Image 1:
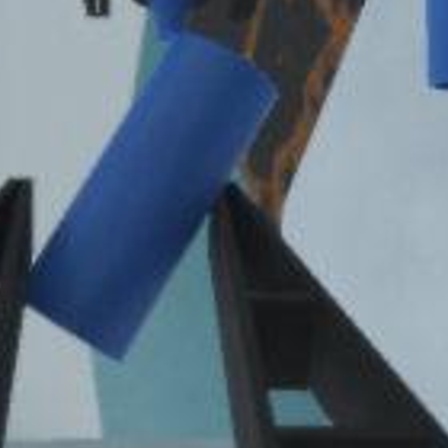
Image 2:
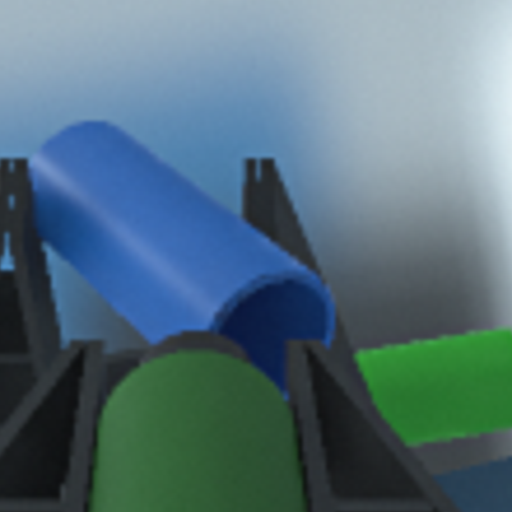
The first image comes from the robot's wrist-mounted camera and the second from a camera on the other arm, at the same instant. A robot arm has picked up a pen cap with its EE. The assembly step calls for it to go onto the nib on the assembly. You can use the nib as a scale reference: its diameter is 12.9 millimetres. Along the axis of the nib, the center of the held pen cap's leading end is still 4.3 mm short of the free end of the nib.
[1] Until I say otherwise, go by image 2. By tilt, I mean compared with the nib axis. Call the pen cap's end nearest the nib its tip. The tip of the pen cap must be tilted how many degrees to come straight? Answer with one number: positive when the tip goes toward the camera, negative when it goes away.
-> +9°
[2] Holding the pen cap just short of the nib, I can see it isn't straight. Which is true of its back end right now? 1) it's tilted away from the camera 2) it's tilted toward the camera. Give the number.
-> 2
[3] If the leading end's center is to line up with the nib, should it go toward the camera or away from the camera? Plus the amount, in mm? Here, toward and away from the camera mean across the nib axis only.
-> 1.5 mm toward
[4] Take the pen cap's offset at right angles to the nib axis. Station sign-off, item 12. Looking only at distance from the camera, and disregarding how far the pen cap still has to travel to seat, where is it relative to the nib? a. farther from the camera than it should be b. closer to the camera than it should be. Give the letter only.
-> a
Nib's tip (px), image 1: (171, 37)
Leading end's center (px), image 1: (226, 64)
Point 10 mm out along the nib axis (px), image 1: (171, 105)
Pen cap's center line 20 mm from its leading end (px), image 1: (152, 187)
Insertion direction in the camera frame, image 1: [0.01, -0.95, 0.31]
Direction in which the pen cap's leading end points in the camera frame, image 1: [0.52, -0.84, 0.18]
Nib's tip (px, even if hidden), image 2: (195, 354)
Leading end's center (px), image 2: (270, 343)
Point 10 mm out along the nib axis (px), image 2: (194, 311)
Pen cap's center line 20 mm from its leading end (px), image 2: (172, 259)
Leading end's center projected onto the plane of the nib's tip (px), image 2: (272, 362)
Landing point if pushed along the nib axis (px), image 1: (225, 36)
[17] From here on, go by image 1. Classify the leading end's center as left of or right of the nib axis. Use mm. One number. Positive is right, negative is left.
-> 7.7
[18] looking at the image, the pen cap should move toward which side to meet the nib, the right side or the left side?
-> the left side
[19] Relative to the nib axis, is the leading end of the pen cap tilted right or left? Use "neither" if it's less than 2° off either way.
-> Right
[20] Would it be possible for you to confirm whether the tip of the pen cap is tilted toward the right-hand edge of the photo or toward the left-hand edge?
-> It is tilted toward the right-hand edge.
